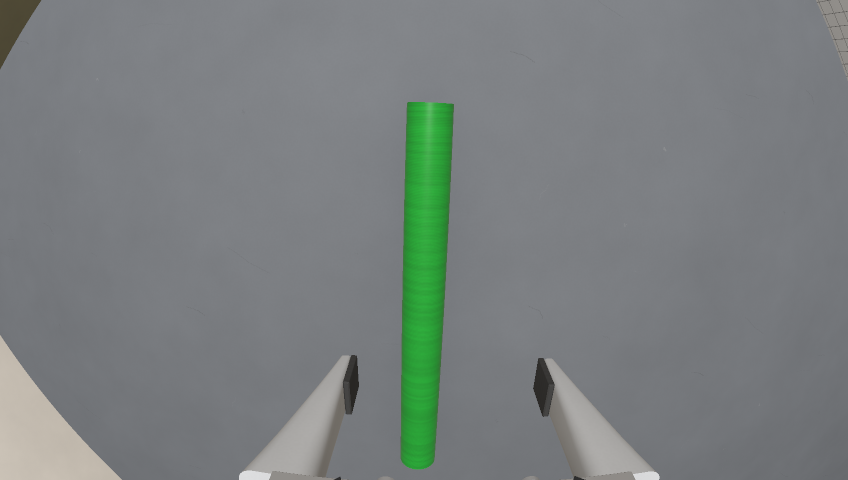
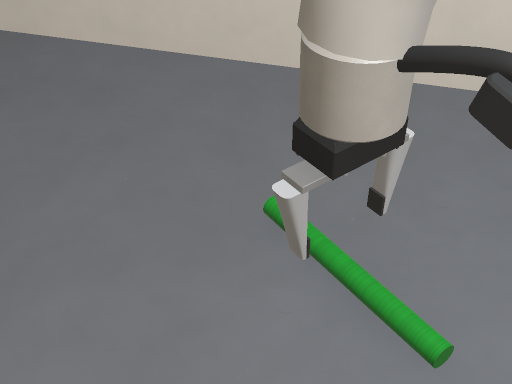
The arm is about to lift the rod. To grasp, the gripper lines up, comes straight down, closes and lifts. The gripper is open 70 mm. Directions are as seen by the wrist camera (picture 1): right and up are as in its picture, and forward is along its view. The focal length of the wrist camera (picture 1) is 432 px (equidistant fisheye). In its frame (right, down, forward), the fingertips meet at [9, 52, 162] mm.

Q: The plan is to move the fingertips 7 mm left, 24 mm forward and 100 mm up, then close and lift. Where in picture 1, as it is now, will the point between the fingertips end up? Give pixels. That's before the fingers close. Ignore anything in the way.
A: [428, 131]

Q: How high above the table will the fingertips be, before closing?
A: 7 mm

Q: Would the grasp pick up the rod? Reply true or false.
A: true

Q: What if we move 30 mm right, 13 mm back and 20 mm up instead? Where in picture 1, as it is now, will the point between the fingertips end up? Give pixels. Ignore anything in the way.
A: [533, 328]

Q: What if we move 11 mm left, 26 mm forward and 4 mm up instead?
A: [419, 348]

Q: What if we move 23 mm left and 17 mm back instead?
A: [385, 388]

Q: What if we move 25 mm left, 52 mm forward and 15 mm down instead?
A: [393, 370]

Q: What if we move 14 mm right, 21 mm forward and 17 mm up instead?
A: [478, 320]

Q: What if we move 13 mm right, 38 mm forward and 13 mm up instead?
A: [471, 323]

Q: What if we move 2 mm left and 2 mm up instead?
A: [442, 368]
